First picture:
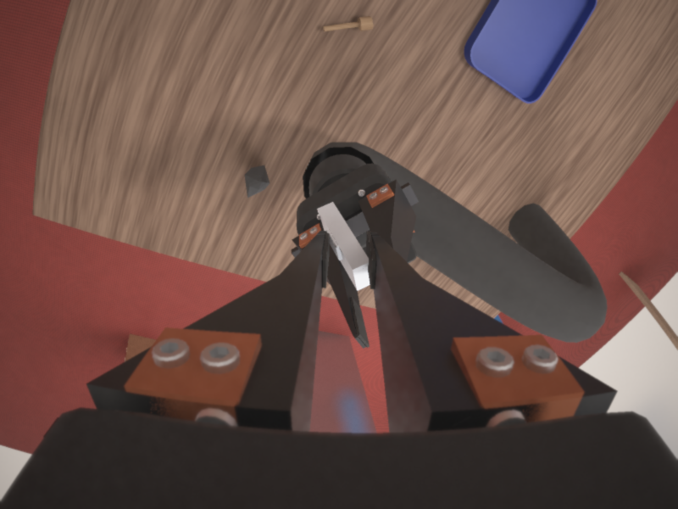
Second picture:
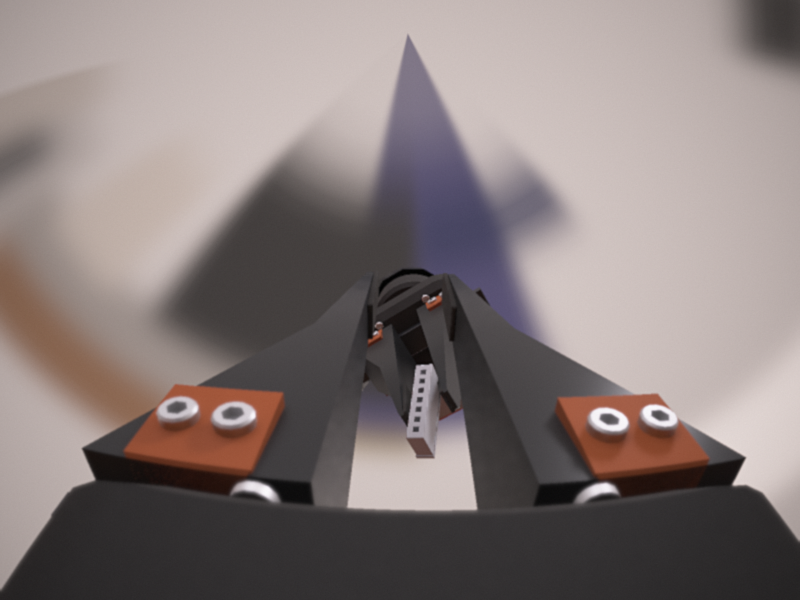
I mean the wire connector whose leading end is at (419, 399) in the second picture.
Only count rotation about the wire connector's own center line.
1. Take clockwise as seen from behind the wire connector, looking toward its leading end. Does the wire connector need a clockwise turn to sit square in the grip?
yes

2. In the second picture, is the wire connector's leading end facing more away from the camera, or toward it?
toward

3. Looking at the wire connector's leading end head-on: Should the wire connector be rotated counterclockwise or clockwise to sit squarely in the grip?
counterclockwise

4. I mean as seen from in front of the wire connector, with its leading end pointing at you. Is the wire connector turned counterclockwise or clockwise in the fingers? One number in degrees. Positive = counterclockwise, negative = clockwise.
-26

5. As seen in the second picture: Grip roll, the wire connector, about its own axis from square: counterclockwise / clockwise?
clockwise
